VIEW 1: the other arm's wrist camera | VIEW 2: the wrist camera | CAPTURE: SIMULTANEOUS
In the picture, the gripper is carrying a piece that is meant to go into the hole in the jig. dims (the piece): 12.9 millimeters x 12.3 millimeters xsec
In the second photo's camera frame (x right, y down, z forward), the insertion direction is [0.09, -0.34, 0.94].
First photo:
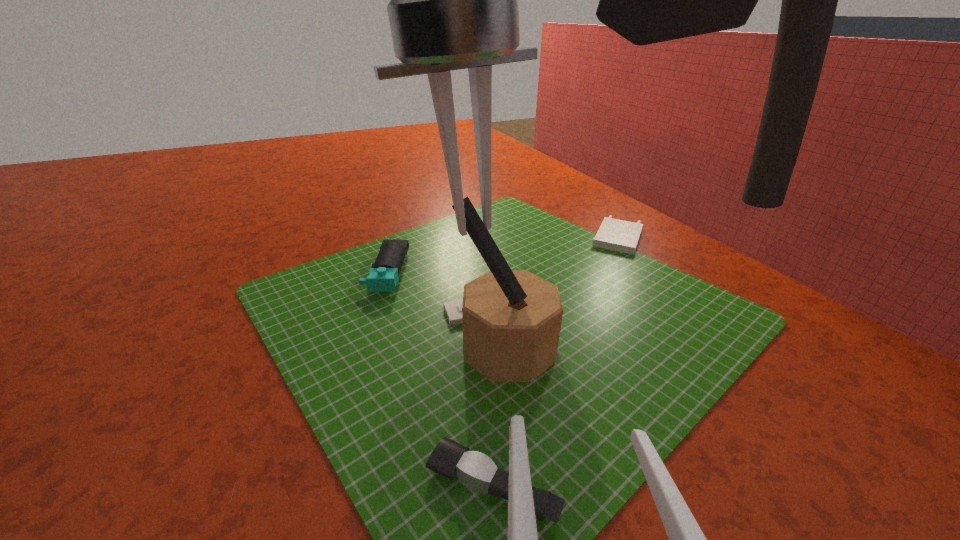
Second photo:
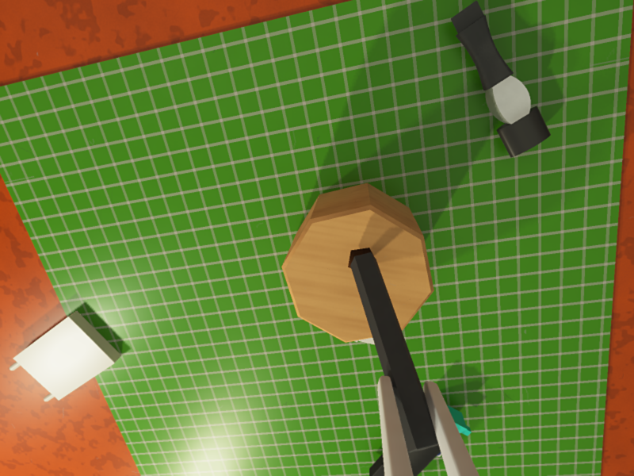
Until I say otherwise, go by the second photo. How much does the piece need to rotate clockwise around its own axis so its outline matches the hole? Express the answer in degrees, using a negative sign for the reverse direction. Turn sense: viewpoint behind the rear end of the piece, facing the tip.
-1
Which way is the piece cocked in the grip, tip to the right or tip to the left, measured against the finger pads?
left
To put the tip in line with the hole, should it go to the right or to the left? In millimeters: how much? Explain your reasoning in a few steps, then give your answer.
Tip at (362,259), hole at (361,260)
Gap along the axis ≈ 4.5 mm
Pushed straight in, it lands at (362,256)
Its miss has a component of 1.0 px to the right
Scale that way ≈ 2.04 px/mm
Offset = 1.0 / 2.04 = 0.5 mm
=> 0.5 mm left
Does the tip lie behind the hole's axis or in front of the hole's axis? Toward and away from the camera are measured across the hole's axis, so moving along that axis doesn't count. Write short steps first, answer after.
The second photo: tip at (362,259), hole at (361,260)
The first photo: tip at (519,300), hole at (517,303)
Let g be the gap along the axis, d the offset away from the second photo's camera, and s the offset to the right in the second photo
s ≈ 0.5 mm
In the second photo it looks -0.4 mm out along the axis: 0.4 g + 0.92 d = -0.4
In the first photo it looks 2.3 mm out along the axis: 0.8 g + 0.46 d - 0.39 s = 2.3
Solving: g = 4.5 mm, d = -2.4 mm
=> in front
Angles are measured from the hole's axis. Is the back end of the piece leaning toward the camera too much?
No
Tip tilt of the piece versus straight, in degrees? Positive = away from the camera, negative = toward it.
-37°
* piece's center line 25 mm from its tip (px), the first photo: (501,270)
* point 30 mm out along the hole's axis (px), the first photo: (519,268)
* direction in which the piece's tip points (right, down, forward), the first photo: [0.51, 0.85, 0.12]
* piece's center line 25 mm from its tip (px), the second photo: (378,306)
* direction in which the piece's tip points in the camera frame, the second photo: [-0.21, -0.80, 0.56]
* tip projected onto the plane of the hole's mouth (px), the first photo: (519,305)
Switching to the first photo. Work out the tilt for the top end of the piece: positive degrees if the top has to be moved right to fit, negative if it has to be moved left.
+34°
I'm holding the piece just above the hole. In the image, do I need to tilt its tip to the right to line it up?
No
